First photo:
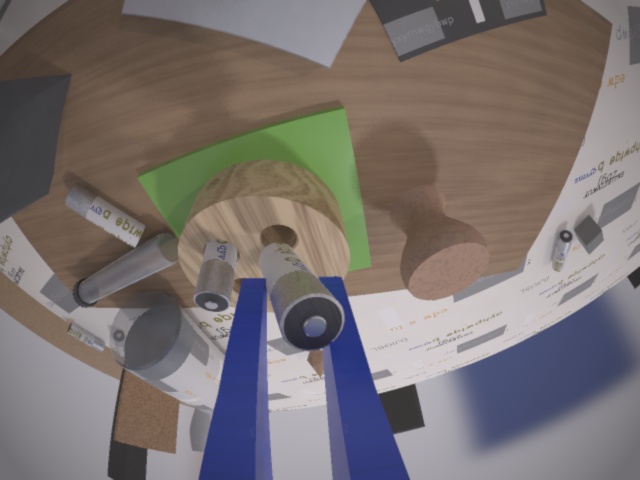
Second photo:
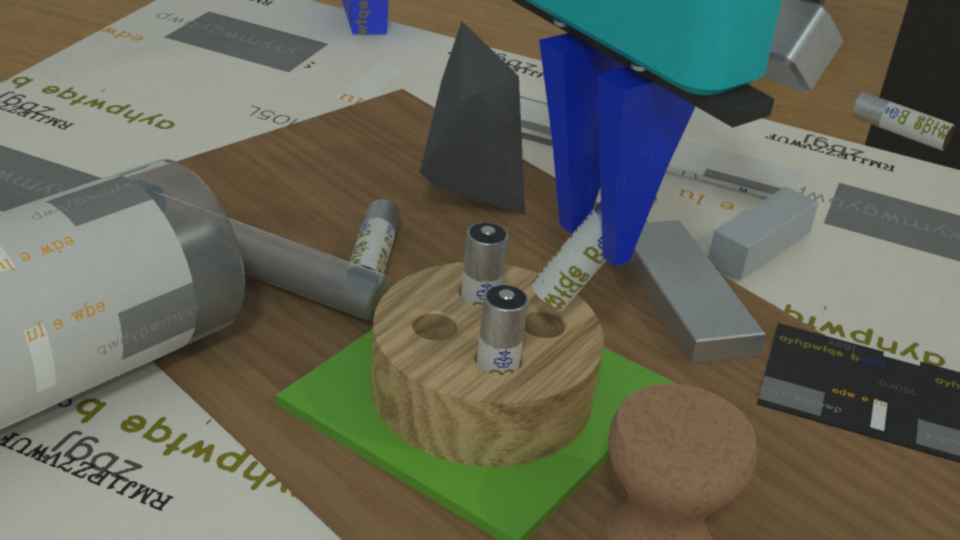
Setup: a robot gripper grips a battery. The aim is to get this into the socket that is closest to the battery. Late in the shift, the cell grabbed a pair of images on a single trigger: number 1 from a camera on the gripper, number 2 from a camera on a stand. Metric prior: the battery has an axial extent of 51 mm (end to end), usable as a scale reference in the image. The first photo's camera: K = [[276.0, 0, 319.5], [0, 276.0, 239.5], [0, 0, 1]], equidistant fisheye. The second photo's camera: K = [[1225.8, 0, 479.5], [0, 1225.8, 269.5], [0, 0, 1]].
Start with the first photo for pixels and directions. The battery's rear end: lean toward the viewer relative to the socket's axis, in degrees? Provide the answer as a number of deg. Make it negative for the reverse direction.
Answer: 33
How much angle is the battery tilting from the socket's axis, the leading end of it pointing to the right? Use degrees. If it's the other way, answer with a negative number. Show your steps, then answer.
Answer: Leading end at (277, 260)
50 mm back along its center line: (313, 324)
If it were straight, that would be at (277, 394)
The difference has a component of 31.9 px to the right
At about 4.11 px/mm, that's 31.9 / 4.11 = 7.8 mm
Its rear end leans asin(7.8 / 50) = 9° that way, so its leading end points to the left
Final answer: -9
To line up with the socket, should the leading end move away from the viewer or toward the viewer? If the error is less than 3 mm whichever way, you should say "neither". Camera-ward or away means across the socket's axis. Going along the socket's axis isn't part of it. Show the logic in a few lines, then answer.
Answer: The first photo: leading end at (277, 260), socket at (278, 239)
The second photo: leading end at (546, 297), socket at (542, 323)
Let g be the gap along the axis, d the offset away from the first photo's camera, and s the offset to the right in the first photo
s ≈ -0.1 mm
In the first photo it looks 7.9 mm out along the axis: 0.7 g + 0.71 d = 7.9
In the second photo it looks 9.0 mm out along the axis: 0.81 g - 0.39 d - 0.45 s = 9.0
Solving: g = 11.1 mm, d = 0.2 mm
Final answer: neither
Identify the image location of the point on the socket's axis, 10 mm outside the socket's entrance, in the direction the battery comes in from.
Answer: (277, 258)
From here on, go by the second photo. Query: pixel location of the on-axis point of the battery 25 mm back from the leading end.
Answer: (593, 242)
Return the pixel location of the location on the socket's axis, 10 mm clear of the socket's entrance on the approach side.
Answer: (546, 299)
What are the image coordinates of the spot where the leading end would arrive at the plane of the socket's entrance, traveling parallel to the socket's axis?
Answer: (542, 323)
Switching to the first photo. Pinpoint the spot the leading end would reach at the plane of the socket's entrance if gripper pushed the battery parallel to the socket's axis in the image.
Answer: (278, 240)
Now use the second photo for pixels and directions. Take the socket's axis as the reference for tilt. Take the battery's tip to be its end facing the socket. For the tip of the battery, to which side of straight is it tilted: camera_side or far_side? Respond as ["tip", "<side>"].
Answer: ["tip", "camera_side"]
